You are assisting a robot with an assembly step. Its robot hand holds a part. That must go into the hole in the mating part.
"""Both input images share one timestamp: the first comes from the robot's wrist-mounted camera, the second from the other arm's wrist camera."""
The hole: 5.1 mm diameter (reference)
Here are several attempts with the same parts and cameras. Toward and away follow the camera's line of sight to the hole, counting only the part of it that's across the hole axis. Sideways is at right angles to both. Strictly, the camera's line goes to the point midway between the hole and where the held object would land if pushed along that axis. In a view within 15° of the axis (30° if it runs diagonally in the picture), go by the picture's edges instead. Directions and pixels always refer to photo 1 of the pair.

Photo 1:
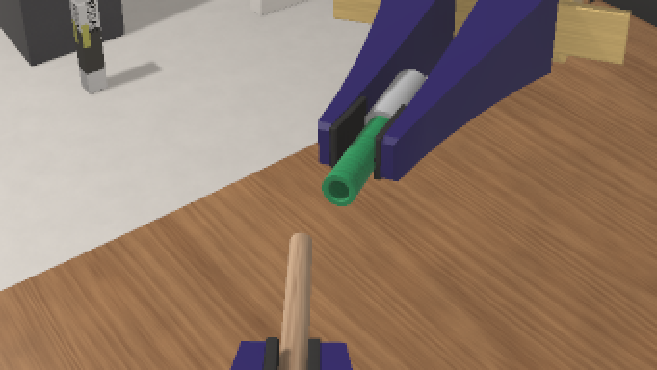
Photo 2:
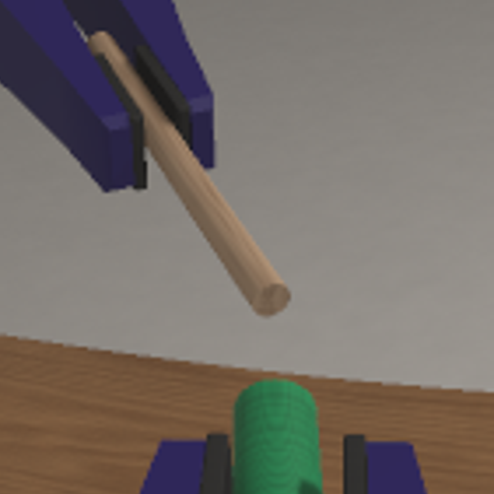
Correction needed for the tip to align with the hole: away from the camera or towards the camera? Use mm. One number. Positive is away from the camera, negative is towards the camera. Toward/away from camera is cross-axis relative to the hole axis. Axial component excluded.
0.1
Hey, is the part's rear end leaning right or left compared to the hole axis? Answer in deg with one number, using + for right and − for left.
16
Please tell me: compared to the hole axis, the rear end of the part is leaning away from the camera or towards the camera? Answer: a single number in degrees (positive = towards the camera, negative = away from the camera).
18
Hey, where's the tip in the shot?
[300, 242]
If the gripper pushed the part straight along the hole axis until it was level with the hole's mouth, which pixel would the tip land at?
[338, 190]

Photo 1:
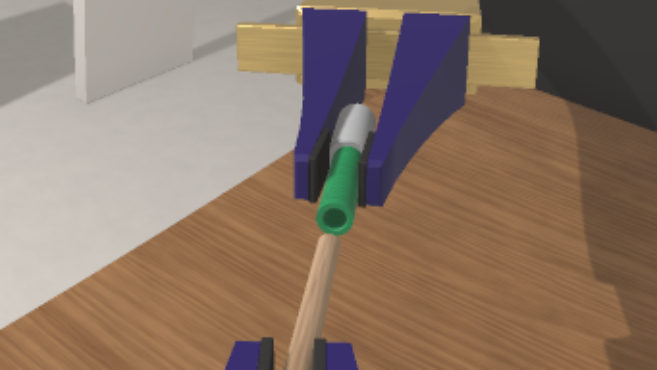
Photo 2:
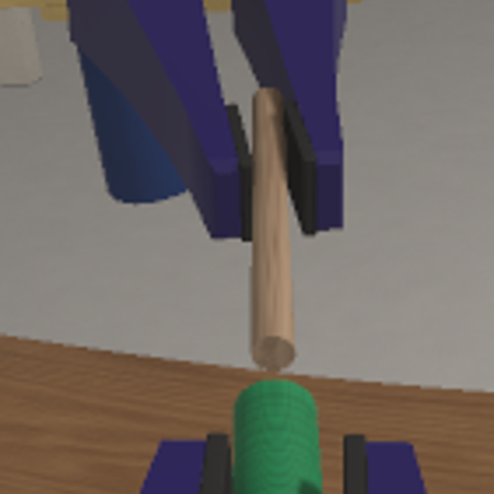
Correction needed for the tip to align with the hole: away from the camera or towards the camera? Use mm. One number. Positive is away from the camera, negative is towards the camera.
0.0
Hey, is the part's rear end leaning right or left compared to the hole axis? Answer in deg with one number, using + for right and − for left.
0
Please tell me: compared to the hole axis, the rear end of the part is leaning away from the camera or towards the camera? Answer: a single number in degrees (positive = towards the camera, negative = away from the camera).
0
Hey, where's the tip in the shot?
[329, 243]
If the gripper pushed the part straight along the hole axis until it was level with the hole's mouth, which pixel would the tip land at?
[334, 219]
